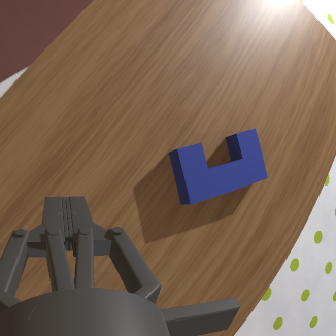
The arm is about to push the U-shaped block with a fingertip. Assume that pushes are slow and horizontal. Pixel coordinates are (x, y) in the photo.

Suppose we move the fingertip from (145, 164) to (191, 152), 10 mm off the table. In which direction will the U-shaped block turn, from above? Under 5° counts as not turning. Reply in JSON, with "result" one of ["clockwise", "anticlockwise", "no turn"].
{"result": "clockwise"}
